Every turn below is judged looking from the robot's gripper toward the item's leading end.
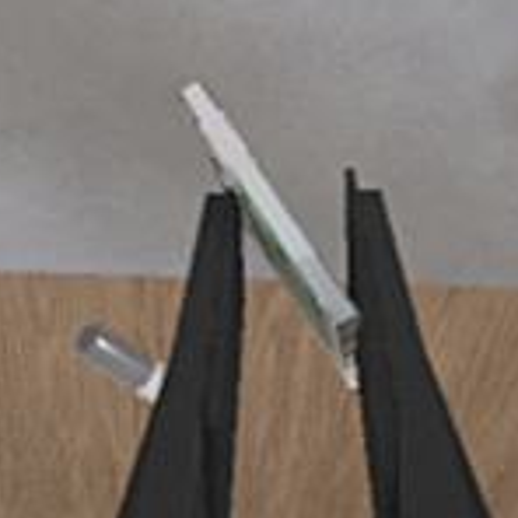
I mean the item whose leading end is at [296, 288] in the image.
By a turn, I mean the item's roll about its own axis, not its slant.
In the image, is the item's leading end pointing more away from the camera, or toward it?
away
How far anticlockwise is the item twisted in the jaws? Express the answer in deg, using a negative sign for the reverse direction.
32
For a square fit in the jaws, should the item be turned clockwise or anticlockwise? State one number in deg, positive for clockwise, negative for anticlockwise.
32
